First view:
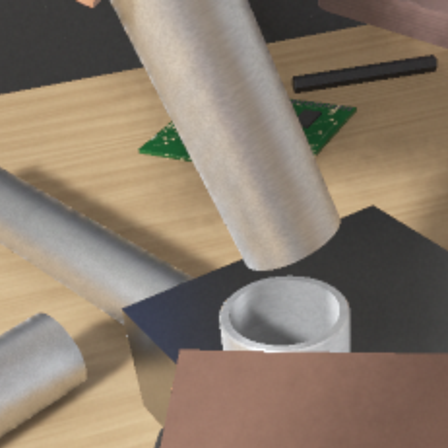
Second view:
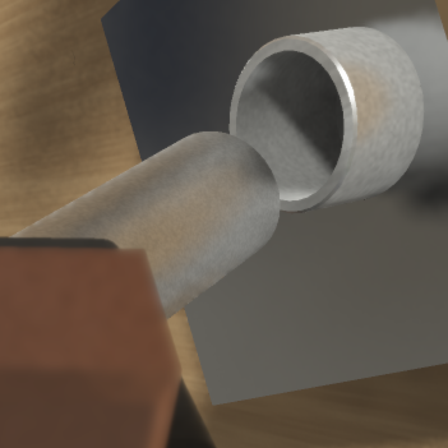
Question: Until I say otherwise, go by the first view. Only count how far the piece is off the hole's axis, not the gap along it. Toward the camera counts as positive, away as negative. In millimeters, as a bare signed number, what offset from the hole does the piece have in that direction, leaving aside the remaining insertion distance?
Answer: -9.9

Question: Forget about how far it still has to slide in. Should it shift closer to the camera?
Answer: Yes

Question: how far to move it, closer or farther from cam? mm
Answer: closer, 9.9 mm

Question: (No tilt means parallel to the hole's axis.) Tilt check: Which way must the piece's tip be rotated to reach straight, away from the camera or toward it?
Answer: The tip must be rotated 7° away from the camera.

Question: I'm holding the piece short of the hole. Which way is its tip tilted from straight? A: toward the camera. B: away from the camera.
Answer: A

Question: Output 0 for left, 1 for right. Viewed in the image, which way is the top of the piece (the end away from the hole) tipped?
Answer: 0

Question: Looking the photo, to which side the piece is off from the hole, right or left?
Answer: Right
